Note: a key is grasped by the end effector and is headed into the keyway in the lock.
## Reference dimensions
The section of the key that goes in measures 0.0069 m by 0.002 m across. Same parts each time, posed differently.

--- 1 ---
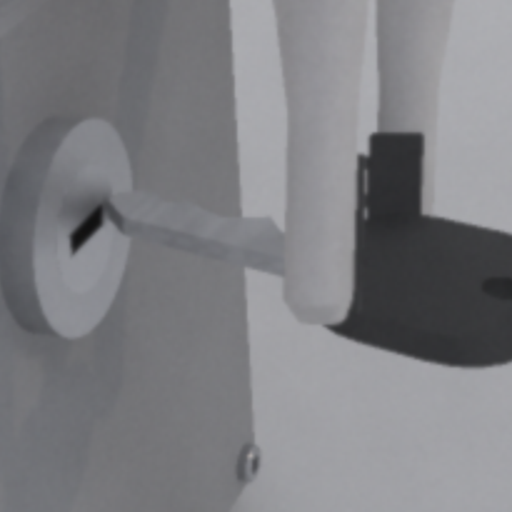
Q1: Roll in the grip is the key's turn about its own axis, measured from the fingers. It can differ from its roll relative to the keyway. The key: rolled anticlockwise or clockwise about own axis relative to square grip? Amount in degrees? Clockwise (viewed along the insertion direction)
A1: 17.8 degrees anticlockwise

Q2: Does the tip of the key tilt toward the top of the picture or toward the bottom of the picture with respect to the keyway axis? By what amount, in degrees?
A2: 8.1 degrees up

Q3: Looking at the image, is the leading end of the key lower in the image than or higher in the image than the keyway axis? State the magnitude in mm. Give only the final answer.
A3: 2.7 mm higher

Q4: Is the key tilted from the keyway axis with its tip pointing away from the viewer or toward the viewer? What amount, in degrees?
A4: 0.4 degrees toward

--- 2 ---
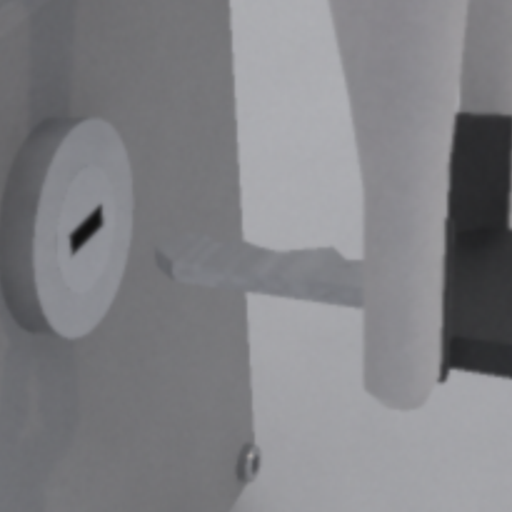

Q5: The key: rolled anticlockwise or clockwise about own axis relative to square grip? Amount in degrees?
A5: 0.0 degrees

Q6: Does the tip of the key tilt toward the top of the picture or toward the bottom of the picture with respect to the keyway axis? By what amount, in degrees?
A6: 1.2 degrees up

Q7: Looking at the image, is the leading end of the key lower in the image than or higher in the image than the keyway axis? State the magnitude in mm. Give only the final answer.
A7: 1.4 mm lower

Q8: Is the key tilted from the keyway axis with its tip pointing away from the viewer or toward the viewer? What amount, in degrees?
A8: 3.0 degrees away

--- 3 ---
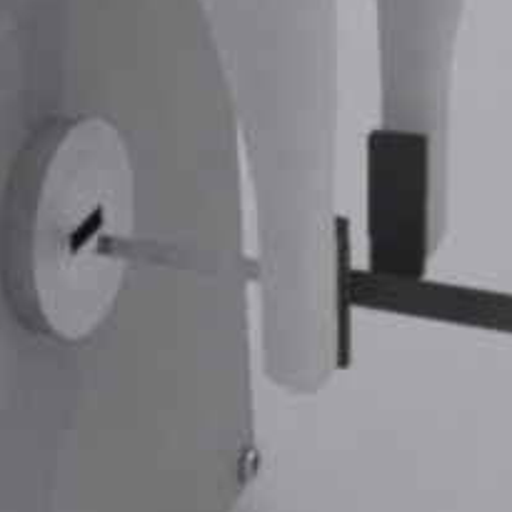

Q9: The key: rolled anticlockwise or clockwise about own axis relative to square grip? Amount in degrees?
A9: 31.0 degrees clockwise

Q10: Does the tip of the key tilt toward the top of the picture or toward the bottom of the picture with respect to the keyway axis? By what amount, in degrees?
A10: 2.8 degrees up

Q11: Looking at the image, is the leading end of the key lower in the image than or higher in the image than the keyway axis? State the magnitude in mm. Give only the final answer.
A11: 1.3 mm lower

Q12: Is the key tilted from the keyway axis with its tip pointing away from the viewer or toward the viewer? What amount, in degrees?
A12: 4.6 degrees away

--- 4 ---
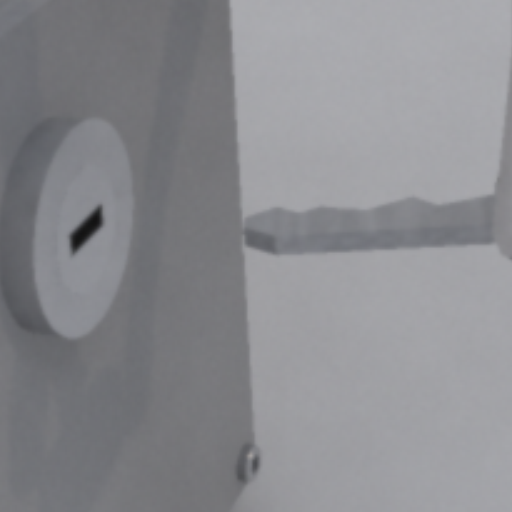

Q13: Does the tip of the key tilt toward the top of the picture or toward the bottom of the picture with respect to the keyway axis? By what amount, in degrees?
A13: 9.4 degrees down

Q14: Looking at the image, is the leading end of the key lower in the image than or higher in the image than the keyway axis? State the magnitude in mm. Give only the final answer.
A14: 1.4 mm higher

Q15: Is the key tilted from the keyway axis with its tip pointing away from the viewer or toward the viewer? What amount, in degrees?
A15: 15.7 degrees toward

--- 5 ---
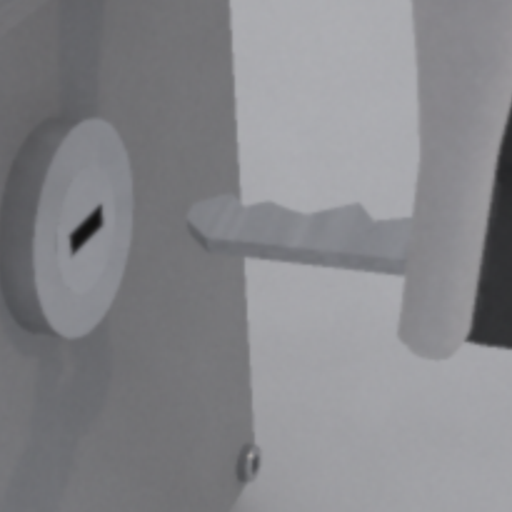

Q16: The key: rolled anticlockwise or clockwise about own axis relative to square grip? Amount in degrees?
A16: 15.4 degrees anticlockwise

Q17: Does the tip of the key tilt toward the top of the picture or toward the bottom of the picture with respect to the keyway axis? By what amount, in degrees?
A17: 0.5 degrees up

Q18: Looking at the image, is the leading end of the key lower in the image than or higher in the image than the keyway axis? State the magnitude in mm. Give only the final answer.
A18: 2.1 mm higher

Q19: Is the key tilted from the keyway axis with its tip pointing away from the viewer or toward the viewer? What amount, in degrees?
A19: 0.9 degrees away
